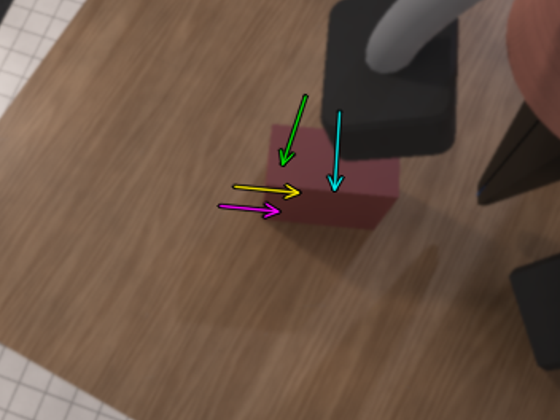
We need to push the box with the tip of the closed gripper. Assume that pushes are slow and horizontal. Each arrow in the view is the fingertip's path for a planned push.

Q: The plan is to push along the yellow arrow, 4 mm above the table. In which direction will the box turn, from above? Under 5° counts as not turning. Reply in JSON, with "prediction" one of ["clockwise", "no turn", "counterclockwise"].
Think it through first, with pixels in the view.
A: The push goes from (234, 186) to (298, 192).
In the view, it goes mostly right.
The center of mass is at (326, 180). Projected to the push's height, it's at (320, 195).
The push's line passes through the center of mass.
Pushing right, through the center of mass, slides it with almost no turn.
Answer: {"prediction": "no turn"}
